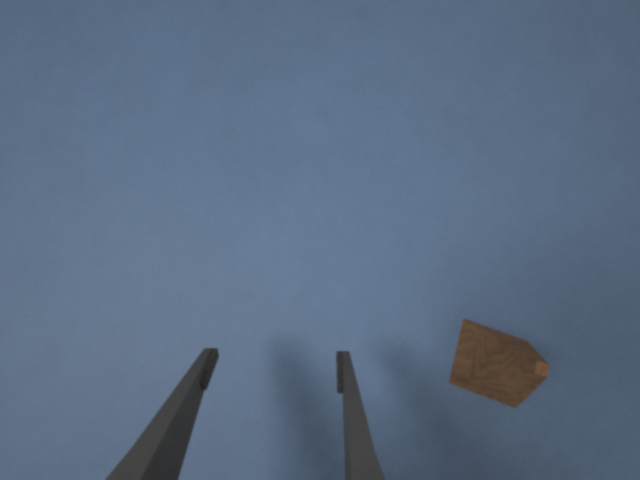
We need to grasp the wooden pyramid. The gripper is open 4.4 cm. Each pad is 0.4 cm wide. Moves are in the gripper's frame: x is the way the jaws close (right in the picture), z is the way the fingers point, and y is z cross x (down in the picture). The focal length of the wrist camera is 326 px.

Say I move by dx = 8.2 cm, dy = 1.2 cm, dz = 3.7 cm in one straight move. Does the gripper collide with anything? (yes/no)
yes

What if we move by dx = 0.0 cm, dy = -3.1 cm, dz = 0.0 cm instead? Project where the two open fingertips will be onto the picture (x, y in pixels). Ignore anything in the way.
[205, 282] and [339, 285]

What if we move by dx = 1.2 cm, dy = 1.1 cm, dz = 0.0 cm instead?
[253, 373] and [366, 376]

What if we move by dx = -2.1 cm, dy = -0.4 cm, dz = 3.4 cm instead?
[194, 287] and [289, 289]

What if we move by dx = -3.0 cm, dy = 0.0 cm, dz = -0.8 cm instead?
[128, 367] and [252, 370]
